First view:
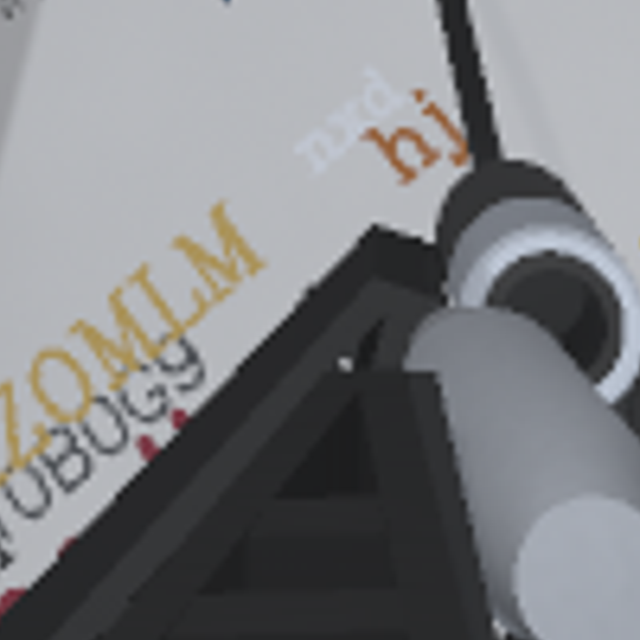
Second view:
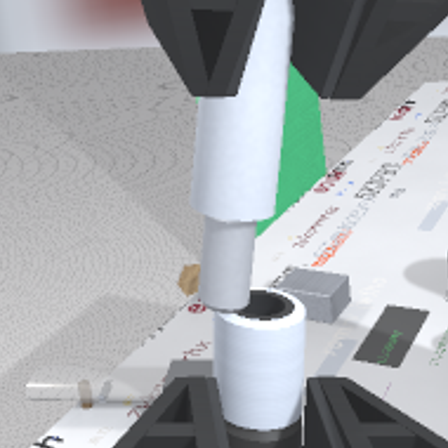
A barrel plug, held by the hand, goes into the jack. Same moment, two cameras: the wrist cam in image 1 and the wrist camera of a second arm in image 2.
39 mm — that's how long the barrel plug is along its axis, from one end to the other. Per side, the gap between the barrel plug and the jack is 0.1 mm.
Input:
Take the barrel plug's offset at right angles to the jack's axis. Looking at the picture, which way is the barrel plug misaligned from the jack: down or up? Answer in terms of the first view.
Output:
Down
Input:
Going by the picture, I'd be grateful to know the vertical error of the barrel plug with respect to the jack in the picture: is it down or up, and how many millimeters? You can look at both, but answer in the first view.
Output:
Down, 1 mm
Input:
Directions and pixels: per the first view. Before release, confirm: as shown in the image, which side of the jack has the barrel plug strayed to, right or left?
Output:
Left
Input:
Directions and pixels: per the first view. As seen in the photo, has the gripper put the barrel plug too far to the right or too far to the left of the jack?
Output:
It has put it too far to the left.
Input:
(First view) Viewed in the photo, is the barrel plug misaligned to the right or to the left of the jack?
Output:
Left
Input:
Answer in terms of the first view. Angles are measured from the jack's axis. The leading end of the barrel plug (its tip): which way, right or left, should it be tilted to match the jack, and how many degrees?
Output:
Right, 5°
